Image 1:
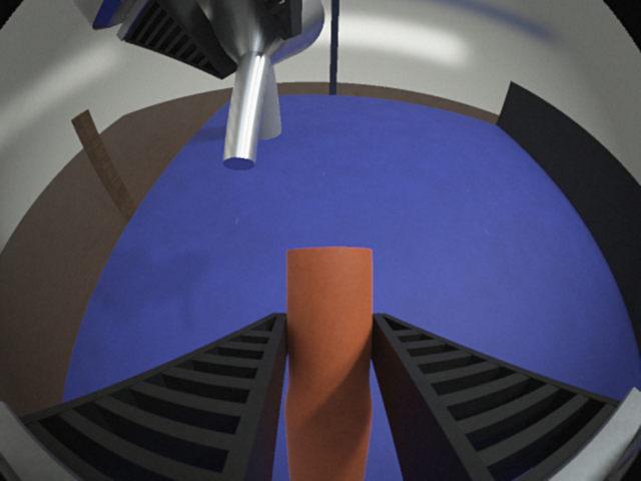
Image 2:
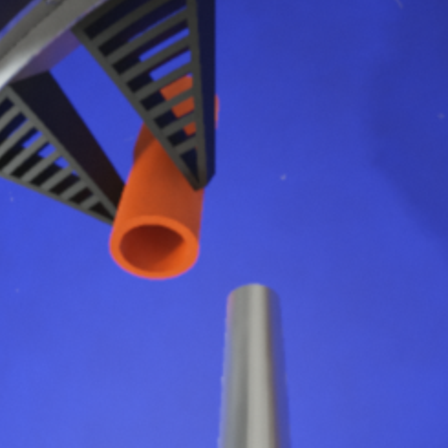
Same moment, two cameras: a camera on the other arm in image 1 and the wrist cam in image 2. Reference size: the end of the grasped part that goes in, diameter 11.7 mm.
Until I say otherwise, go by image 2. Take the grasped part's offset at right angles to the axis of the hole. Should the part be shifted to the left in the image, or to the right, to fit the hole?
It should be shifted to the left.

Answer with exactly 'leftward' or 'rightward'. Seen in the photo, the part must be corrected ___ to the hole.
leftward

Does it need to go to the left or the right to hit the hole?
left

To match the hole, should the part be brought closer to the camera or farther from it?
Farther

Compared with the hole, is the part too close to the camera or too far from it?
Too close
